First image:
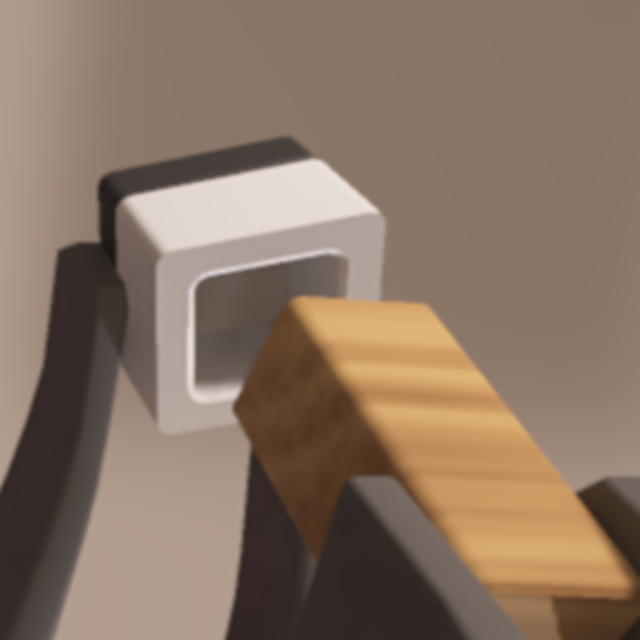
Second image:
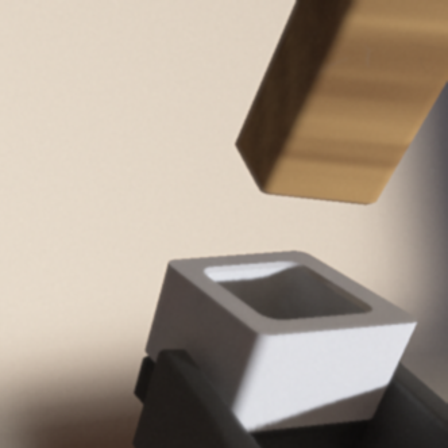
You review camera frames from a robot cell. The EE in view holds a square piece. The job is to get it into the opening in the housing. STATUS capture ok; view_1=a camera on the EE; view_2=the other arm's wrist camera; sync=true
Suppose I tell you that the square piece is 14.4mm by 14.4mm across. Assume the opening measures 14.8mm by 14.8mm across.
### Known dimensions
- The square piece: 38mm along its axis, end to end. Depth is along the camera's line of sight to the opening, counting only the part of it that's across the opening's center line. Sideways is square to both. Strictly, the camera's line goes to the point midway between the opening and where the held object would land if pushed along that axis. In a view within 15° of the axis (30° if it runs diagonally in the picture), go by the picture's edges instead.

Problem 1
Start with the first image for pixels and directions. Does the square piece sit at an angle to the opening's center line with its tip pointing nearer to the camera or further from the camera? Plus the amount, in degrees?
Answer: 8.6° nearer

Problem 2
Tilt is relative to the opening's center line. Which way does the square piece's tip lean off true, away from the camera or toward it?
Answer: Toward

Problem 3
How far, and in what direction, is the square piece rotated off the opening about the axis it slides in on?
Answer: 18.0 degrees clockwise

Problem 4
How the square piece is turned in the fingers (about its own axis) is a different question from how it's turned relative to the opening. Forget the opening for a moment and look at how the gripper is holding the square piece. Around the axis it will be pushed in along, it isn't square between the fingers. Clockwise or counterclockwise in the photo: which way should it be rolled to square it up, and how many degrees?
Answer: counterclockwise, 6.4 degrees

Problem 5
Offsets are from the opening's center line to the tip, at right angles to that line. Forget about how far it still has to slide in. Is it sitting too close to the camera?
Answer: Yes

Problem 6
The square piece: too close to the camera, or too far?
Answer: Too close

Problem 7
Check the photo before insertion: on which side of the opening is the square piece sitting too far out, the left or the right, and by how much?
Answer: The right, 2 mm
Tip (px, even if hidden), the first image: (325, 358)
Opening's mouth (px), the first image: (266, 328)
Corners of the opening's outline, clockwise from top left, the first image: (195, 280), (343, 252), (334, 375), (194, 400)
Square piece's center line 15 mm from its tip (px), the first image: (392, 460)
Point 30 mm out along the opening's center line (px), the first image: (389, 479)
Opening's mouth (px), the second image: (284, 288)
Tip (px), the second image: (300, 174)
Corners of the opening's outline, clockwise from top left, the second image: (203, 269), (296, 262), (373, 310), (270, 318)
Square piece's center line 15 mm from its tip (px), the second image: (356, 61)
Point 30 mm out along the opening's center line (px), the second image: (366, 60)
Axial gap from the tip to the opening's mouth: 15 mm
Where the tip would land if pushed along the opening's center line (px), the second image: (265, 275)
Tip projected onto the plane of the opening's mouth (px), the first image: (269, 293)

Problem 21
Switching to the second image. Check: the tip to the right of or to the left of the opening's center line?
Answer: Left
